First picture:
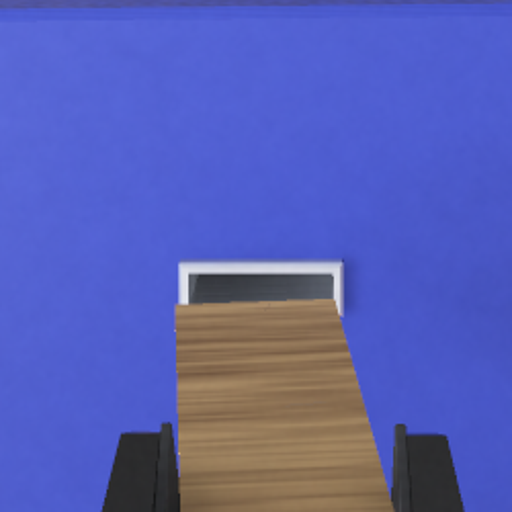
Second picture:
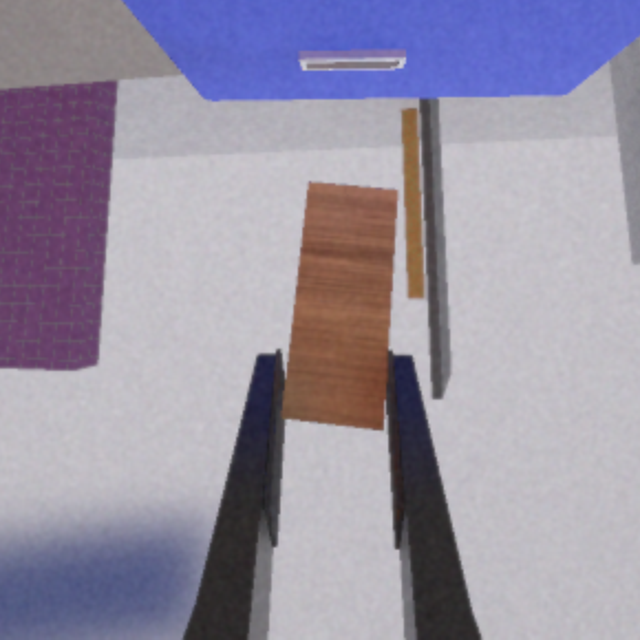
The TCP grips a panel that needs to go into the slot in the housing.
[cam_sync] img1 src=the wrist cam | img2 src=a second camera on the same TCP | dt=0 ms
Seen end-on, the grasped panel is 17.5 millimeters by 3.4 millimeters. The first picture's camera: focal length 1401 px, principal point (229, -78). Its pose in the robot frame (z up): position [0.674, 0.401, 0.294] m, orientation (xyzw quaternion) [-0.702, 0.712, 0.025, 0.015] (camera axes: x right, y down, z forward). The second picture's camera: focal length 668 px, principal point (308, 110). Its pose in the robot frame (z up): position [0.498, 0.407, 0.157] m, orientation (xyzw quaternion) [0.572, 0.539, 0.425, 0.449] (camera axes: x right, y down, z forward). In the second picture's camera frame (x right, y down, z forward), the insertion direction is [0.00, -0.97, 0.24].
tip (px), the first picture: (255, 315)
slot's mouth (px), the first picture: (260, 290)
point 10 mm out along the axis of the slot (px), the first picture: (258, 313)
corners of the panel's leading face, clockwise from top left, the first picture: (174, 303), (334, 297), (334, 327), (175, 333)
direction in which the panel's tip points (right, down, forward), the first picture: [-0.05, -0.18, 0.98]
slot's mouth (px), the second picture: (352, 65)
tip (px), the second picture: (352, 187)
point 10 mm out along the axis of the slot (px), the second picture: (353, 114)
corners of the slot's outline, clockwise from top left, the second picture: (305, 62), (399, 61), (397, 67), (306, 69)
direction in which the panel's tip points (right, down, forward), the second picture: [0.11, -0.92, 0.38]
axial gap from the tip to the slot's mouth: 23.9 mm
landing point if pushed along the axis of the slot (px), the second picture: (351, 71)
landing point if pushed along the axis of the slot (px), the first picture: (262, 260)
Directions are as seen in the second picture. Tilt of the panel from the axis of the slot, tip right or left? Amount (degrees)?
6 degrees right
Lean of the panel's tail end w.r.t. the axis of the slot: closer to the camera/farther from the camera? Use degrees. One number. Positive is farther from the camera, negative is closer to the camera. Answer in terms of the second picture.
-9
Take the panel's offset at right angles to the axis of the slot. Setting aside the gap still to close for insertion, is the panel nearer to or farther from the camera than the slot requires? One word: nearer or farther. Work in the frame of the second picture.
farther
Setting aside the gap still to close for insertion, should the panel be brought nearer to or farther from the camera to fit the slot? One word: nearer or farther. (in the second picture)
nearer
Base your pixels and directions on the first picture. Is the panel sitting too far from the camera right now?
No
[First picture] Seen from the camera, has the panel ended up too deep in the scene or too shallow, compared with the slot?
Too shallow
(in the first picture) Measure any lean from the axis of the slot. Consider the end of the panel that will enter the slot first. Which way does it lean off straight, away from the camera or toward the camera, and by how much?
Toward the camera, 9°
